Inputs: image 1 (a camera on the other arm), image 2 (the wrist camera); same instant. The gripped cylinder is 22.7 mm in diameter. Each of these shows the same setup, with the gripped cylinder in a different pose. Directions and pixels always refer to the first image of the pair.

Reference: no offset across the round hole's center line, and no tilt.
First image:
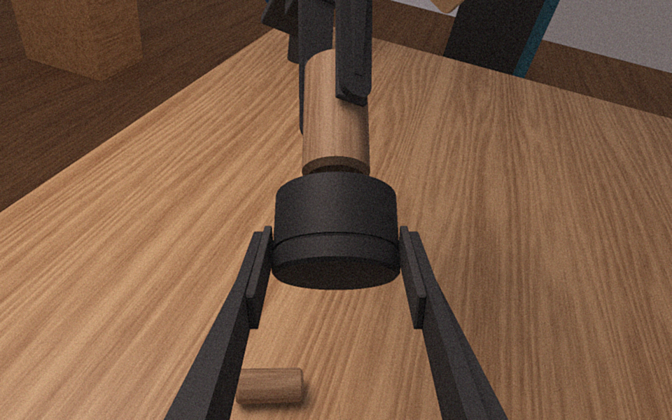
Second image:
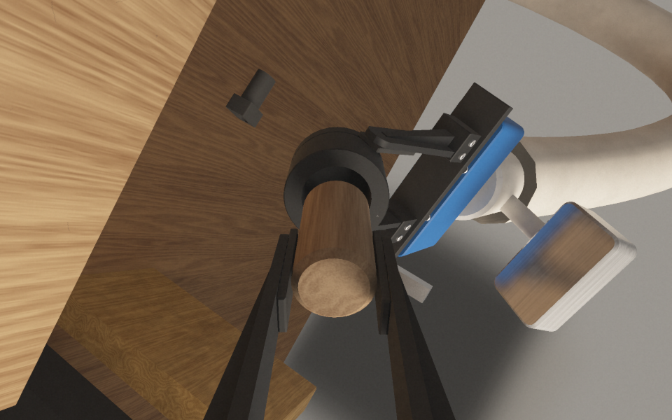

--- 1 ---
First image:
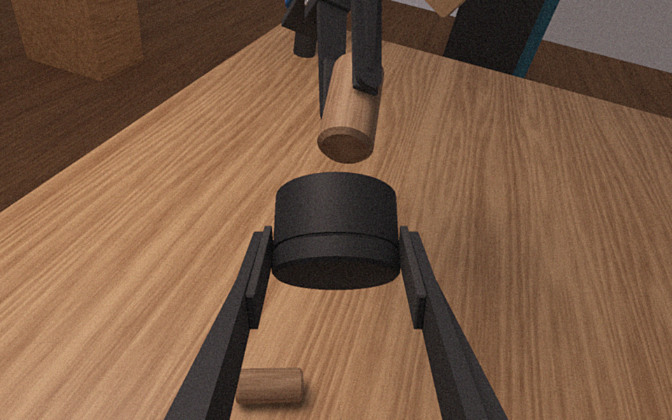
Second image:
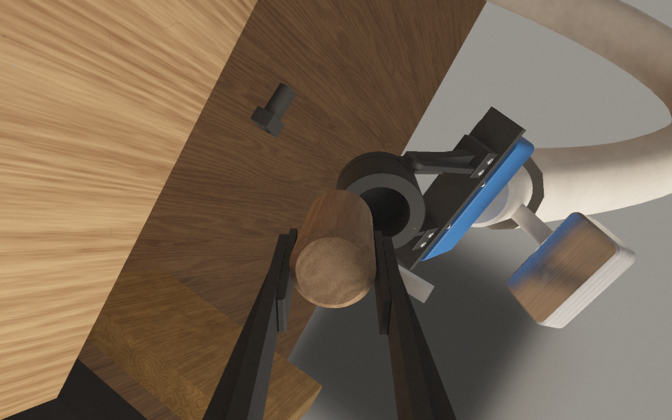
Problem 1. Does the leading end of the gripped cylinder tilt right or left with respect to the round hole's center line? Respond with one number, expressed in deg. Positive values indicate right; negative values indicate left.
-9

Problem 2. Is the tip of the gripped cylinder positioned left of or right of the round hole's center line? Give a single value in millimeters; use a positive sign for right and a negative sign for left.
3

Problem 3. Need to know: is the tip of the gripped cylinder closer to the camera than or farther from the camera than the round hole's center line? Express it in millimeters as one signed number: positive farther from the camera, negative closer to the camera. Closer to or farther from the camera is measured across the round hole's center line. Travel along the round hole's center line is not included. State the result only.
22
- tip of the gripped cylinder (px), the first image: (344, 149)
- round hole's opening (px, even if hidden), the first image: (335, 198)

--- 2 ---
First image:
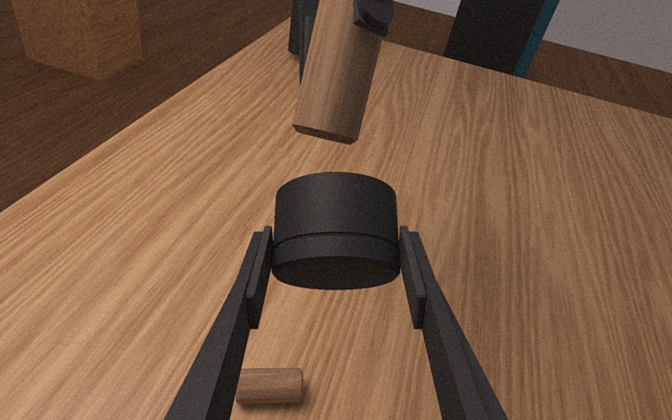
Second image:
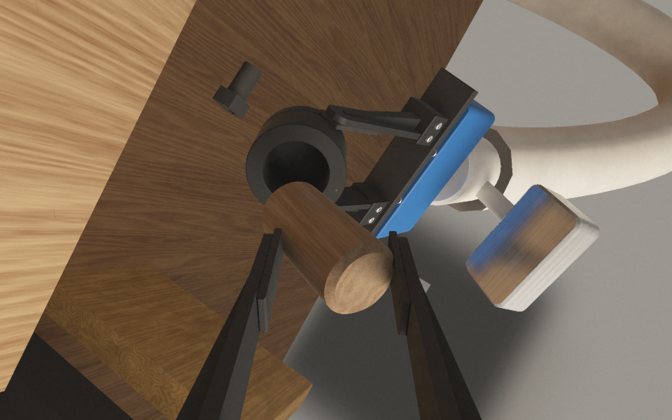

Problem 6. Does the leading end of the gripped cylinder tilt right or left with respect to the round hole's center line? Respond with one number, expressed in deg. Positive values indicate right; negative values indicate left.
-13

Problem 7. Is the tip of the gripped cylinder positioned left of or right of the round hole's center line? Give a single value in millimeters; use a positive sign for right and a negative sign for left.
-4

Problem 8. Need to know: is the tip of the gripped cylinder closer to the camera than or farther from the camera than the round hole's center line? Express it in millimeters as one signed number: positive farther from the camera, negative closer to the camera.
-2
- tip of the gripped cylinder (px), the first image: (323, 138)
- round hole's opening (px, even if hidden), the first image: (335, 198)

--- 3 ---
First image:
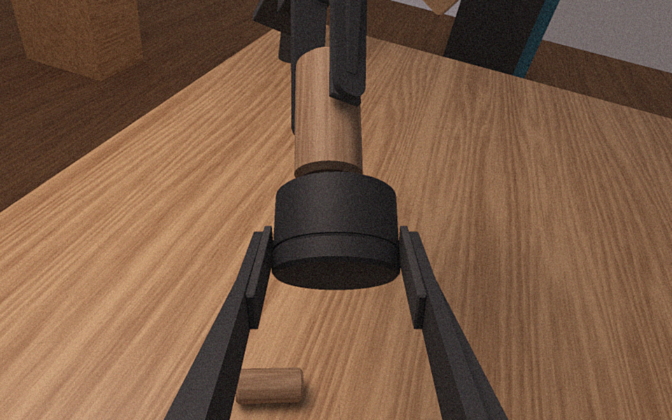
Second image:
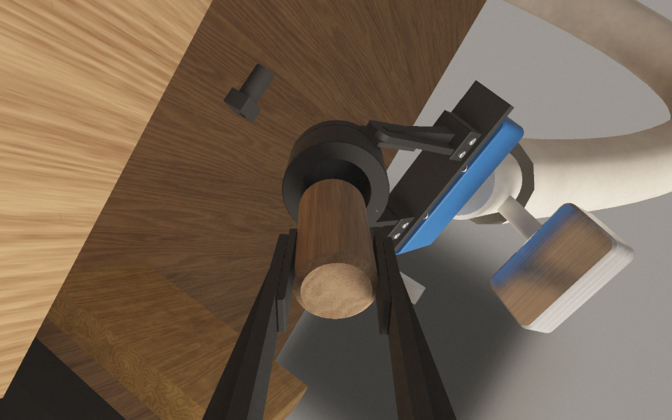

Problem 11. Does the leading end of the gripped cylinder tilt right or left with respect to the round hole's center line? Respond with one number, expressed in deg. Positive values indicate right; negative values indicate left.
1

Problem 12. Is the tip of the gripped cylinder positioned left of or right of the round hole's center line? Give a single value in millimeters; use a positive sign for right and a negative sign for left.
-2

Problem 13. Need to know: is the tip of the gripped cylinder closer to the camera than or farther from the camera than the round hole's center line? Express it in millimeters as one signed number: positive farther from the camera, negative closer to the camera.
0
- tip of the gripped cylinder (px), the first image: (328, 180)
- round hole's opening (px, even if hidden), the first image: (335, 198)

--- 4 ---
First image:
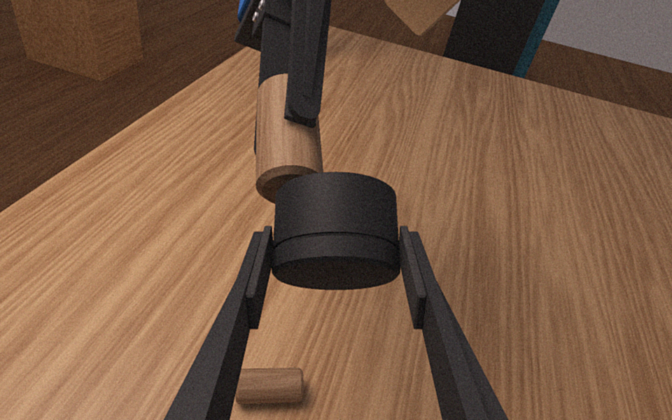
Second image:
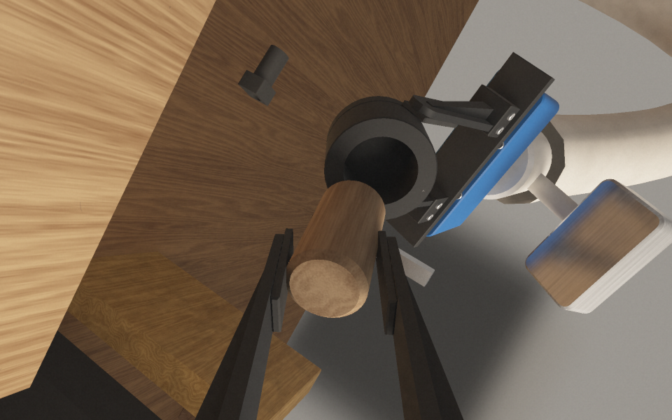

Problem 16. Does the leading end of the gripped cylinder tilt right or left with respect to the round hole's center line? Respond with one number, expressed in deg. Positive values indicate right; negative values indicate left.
4

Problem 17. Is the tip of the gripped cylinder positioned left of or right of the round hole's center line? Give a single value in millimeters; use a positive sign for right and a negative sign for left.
-15

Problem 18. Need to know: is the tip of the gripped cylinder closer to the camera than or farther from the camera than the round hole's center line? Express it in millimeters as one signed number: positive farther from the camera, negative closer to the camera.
3
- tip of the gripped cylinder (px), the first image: (290, 191)
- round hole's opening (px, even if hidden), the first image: (335, 198)
